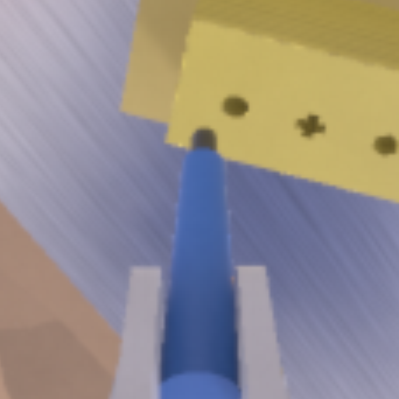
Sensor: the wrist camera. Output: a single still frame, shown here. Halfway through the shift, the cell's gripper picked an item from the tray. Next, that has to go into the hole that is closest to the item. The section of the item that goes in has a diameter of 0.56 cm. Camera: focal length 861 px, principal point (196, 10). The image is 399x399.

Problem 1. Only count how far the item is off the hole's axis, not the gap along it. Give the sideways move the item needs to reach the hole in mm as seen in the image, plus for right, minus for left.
+5.4 mm
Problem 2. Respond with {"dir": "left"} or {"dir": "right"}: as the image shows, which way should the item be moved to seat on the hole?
{"dir": "right"}
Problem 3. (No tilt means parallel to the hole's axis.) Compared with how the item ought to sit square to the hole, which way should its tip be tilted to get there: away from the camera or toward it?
Away from the camera
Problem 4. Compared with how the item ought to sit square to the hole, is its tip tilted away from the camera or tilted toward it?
Toward it
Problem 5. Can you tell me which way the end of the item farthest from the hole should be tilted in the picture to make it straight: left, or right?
Left
